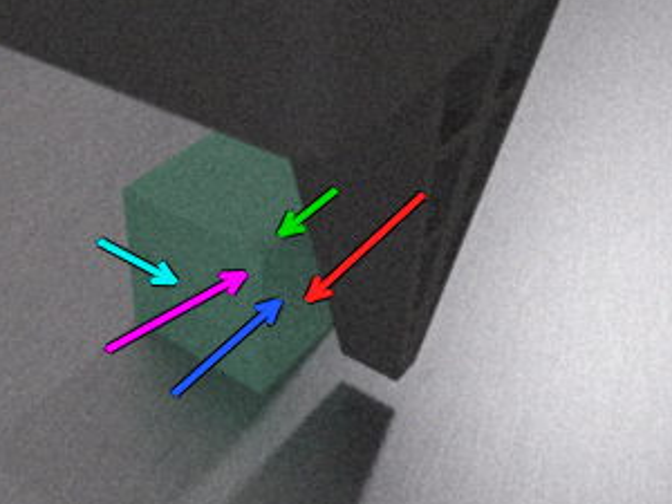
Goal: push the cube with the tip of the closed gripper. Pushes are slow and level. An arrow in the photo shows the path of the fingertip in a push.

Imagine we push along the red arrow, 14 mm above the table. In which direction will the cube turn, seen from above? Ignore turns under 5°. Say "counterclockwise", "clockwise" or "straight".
clockwise
